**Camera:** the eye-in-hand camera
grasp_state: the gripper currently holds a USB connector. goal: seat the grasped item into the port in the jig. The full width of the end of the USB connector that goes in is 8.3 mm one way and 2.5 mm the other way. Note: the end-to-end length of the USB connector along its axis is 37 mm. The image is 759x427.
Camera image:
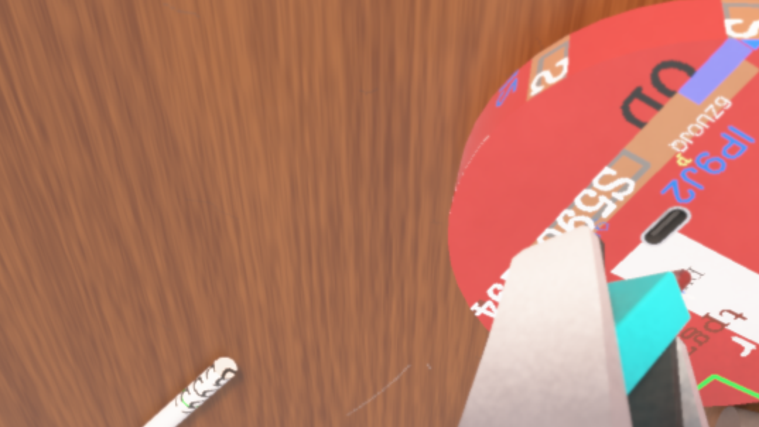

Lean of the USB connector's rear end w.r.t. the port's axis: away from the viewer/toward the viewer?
Toward

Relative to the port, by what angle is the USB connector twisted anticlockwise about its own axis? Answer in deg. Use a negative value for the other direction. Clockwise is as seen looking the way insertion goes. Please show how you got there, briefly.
Across its leading end, its midline runs from (665, 271) to (671, 286)
Matched to the port, that would run from (662, 272) to (673, 285)
So it's rolled about 25° clockwise
Answer: -25

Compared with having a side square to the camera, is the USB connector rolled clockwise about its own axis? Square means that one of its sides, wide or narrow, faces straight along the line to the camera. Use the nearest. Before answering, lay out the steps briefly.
Across its leading end, its midline runs from (665, 271) to (671, 286)
Square to the camera, that would run from (662, 273) to (674, 285)
So it's rolled about 30° clockwise
Answer: Yes

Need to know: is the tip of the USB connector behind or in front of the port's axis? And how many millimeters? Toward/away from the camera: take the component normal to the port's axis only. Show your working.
Leading end at (668, 279), port at (665, 226)
Gap along the axis ≈ 7.2 mm
Pushed straight in, it lands at (666, 243)
Its miss has a component of 17.2 px away from the viewer
Scale that way ≈ 4.47 px/mm
Offset = 17.2 / 4.47 = 3.8 mm
Answer: 3.8 mm behind

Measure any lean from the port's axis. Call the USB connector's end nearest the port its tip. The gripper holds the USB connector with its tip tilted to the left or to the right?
The tip is tilted to the right.

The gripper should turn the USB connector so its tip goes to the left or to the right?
So the tip goes to the left.
